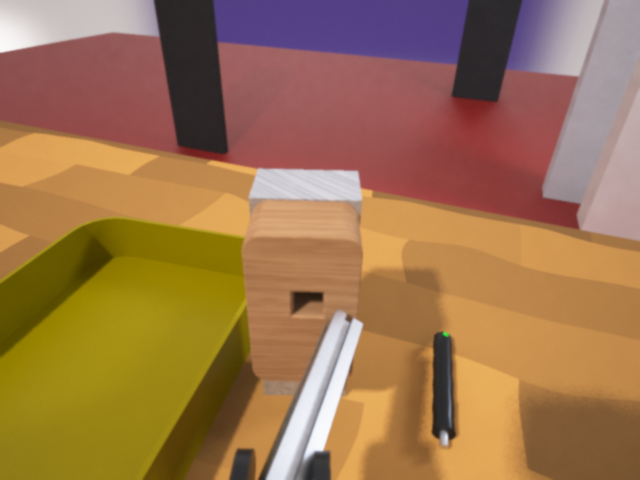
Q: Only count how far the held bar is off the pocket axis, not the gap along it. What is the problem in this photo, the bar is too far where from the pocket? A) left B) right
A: B

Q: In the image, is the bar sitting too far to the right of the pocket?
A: Yes

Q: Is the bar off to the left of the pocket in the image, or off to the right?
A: It's off to the right.

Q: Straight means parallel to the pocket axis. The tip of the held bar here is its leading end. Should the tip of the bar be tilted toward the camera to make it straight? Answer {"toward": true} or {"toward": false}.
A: {"toward": true}

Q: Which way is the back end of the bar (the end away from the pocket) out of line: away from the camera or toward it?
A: Toward it

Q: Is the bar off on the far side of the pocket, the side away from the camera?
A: Yes

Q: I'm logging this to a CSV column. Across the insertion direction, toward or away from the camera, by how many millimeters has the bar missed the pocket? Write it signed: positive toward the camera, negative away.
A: -6.0

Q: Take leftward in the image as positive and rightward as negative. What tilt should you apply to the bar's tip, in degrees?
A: 16°

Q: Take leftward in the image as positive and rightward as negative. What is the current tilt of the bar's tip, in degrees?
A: -16°

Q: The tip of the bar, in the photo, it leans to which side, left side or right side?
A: right

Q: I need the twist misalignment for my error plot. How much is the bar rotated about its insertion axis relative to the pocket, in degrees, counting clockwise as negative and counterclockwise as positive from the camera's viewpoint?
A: -25°

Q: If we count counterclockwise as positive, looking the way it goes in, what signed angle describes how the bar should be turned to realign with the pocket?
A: 25°

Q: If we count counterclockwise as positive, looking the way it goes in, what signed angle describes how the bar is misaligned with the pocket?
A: -25°
